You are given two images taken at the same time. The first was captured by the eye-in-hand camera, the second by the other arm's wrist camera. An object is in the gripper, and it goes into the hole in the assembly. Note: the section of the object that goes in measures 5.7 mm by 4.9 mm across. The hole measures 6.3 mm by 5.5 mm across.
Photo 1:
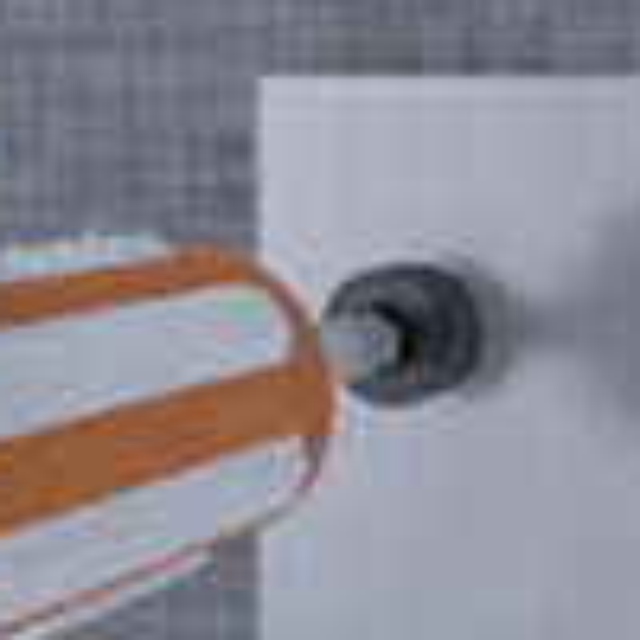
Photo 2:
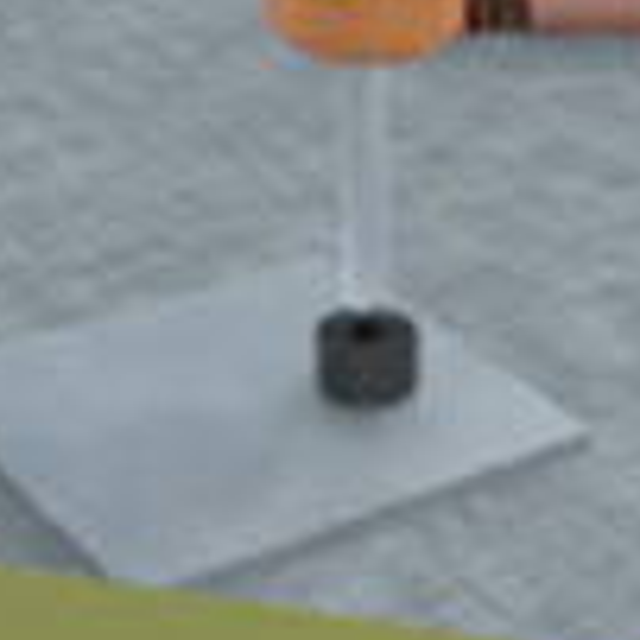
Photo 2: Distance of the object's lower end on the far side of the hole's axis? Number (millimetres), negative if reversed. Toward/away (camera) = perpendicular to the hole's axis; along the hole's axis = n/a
0
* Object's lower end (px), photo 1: x=370, y=342
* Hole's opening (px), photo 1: x=385, y=338
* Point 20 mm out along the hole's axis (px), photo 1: x=296, y=362
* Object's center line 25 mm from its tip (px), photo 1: x=253, y=374
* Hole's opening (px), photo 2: x=366, y=328
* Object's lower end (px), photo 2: x=366, y=302
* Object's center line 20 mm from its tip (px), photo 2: x=363, y=146
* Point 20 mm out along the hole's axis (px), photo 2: x=364, y=174
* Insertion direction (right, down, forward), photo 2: [-0.04, 0.81, 0.58]
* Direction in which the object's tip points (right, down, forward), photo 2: [-0.04, 0.81, 0.58]
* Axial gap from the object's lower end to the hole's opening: 4 mm
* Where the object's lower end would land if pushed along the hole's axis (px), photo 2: x=366, y=328
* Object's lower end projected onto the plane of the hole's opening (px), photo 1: x=385, y=338
